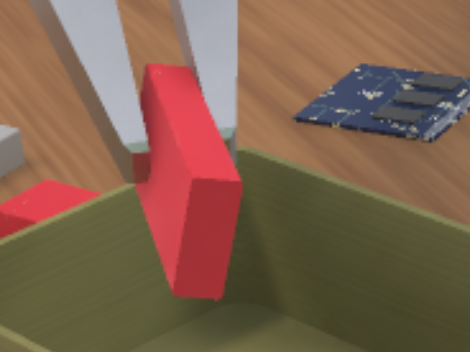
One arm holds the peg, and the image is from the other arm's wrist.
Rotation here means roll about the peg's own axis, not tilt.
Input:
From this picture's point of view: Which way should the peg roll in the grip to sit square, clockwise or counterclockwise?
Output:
counterclockwise
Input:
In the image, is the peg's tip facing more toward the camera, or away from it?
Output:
toward
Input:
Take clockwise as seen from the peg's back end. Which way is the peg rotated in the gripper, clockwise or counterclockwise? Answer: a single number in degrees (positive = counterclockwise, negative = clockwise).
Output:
15
